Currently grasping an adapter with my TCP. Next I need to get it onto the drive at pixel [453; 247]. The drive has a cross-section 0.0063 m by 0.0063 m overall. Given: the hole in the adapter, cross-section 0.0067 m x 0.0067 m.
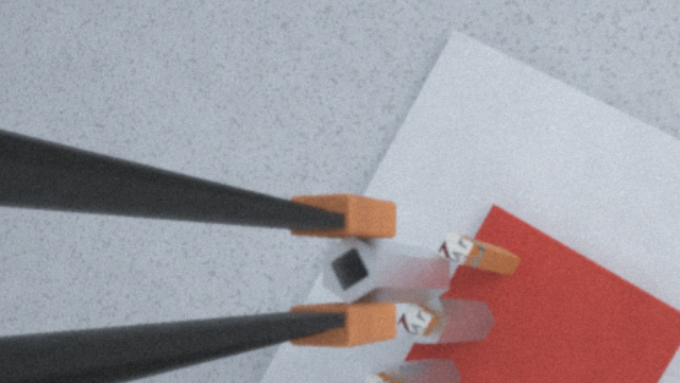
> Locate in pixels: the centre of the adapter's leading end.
(427, 275)
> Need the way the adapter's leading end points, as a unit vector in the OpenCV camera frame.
[0.33, 0.06, 0.94]
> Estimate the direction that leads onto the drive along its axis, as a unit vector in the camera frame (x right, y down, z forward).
[0.33, 0.09, 0.94]
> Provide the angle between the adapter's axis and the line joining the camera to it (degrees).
23 degrees
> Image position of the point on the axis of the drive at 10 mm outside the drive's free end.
(439, 243)
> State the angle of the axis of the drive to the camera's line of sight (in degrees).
22 degrees
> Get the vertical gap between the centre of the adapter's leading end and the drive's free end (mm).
0.8 mm
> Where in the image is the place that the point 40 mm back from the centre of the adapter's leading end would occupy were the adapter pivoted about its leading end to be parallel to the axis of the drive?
(352, 263)
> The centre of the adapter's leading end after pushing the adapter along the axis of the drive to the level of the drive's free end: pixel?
(428, 275)
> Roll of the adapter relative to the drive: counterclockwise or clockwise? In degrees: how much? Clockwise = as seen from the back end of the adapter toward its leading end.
clockwise, 30 degrees
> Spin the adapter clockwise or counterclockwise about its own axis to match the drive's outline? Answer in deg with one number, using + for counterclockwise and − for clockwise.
30
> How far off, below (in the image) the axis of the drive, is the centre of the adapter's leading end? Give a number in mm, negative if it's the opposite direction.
8.5
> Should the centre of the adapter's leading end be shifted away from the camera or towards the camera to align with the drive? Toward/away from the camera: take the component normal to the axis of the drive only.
towards
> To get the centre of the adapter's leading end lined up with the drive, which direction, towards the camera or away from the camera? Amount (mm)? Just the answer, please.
towards, 5.1 mm
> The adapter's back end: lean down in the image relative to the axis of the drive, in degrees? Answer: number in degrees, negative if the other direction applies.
2
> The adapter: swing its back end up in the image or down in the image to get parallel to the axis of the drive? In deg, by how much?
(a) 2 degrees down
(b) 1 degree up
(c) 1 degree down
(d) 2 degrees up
d
